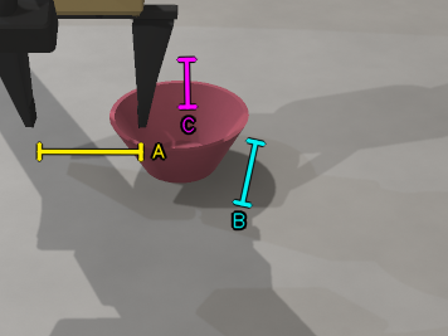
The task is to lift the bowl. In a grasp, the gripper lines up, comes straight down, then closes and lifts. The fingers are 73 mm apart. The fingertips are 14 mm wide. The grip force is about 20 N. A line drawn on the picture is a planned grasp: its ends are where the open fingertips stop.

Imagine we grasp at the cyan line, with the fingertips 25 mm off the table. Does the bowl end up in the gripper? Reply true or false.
false
